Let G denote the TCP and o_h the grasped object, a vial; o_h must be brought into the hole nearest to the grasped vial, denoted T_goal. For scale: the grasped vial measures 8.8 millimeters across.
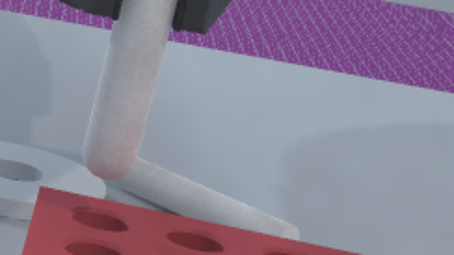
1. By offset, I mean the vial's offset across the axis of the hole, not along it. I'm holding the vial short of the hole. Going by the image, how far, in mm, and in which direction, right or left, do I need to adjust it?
1.0 mm, right
